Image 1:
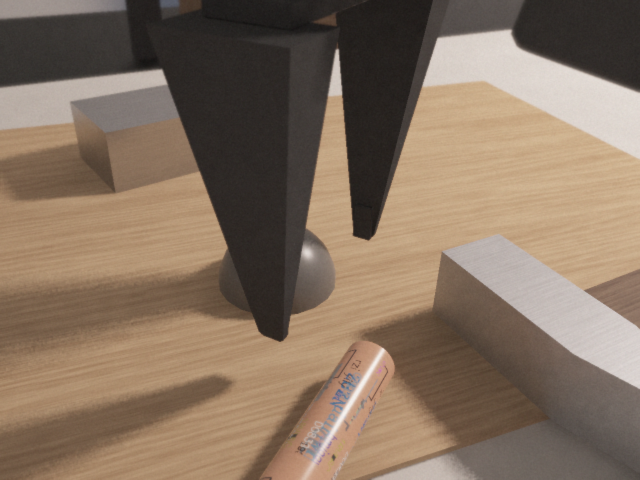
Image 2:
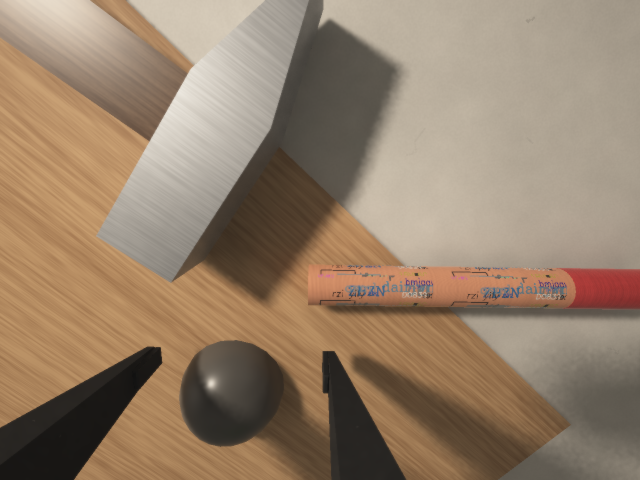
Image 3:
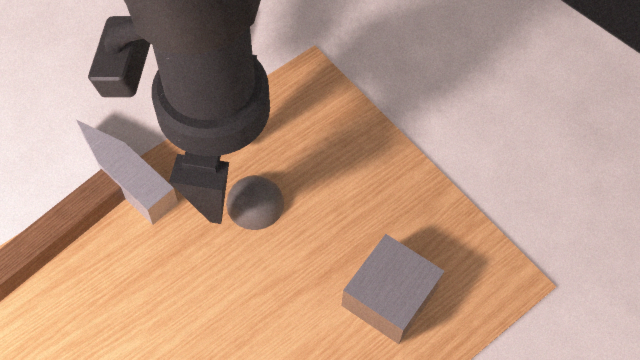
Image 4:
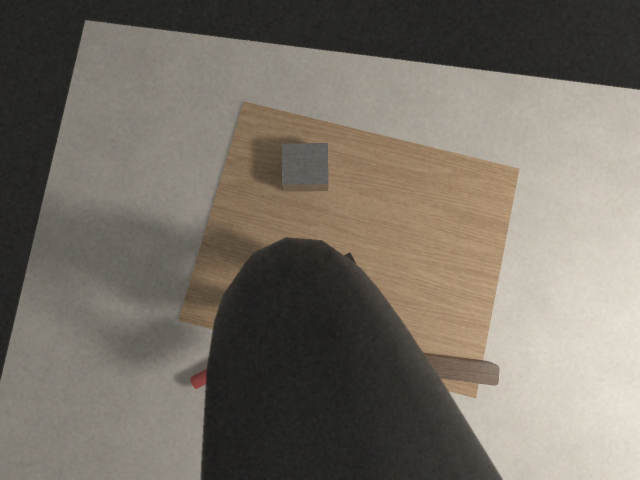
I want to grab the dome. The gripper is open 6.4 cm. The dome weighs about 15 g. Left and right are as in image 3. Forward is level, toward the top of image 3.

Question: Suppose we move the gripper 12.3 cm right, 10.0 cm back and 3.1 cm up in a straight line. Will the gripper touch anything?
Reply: No
